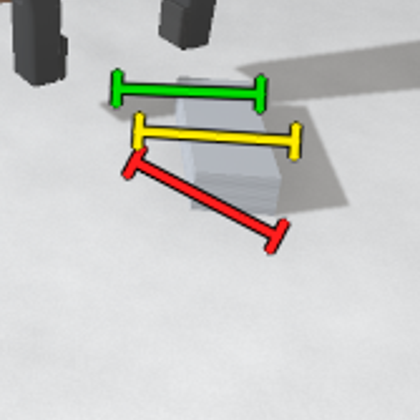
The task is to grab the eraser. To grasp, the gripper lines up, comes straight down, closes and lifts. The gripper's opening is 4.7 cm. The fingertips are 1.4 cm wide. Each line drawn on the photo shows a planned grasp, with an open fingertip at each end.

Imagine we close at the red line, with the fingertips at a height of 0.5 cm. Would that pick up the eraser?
No
